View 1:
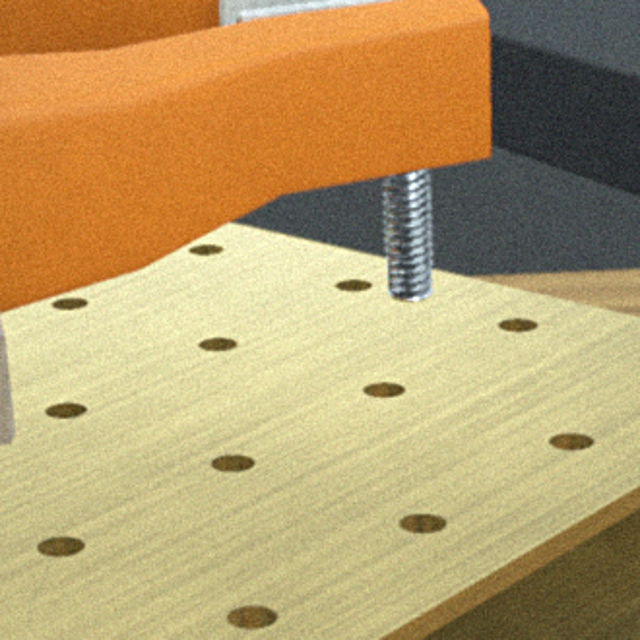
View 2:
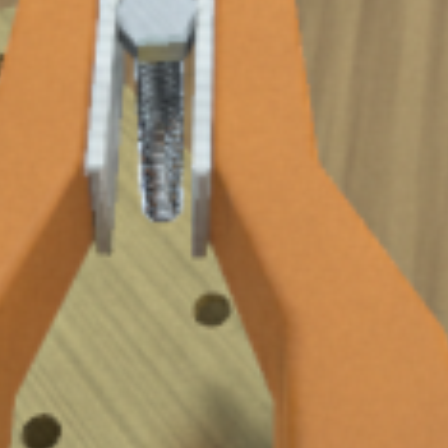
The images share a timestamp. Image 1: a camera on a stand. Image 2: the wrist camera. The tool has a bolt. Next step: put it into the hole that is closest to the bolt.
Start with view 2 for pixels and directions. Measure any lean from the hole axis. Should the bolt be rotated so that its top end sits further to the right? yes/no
no
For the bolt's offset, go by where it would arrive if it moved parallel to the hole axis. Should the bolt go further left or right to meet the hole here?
right
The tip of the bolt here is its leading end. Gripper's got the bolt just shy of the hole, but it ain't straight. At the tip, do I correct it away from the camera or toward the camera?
Toward
